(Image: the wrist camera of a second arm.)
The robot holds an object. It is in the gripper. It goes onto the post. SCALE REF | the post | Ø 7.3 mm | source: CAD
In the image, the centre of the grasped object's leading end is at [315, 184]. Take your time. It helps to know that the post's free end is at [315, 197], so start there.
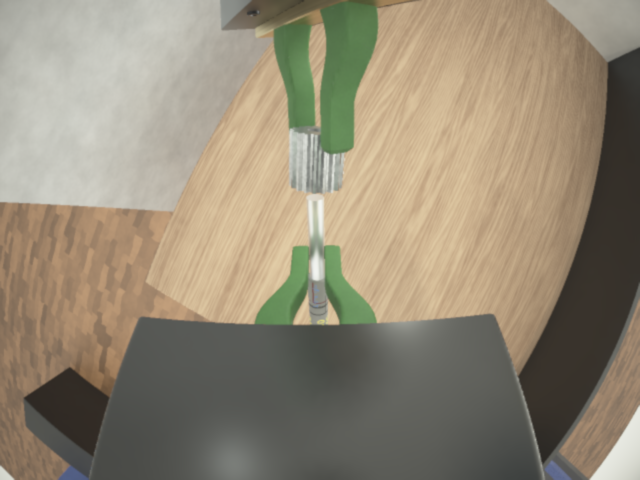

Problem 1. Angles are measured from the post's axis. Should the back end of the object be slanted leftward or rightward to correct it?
It should be slanted leftward.
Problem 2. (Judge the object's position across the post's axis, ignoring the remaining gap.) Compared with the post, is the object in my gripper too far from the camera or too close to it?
It's too close to the camera.
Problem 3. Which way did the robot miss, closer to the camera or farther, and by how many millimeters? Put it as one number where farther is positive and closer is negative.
-2.7 mm
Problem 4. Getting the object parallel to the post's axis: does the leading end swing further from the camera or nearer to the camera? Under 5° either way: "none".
none
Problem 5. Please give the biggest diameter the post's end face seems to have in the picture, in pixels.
17 px
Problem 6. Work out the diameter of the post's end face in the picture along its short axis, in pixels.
7 px
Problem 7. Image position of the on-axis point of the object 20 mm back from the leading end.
[317, 135]
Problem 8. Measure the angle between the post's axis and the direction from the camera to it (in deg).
66°
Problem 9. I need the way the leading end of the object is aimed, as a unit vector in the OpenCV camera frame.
[-0.04, 0.86, 0.51]
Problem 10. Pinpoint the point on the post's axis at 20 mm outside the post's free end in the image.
[313, 151]
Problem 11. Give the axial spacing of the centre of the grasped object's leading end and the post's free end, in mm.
7.0 mm
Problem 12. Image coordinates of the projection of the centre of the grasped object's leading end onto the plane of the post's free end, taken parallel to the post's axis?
[316, 200]
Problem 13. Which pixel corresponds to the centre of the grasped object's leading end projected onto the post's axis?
[314, 181]
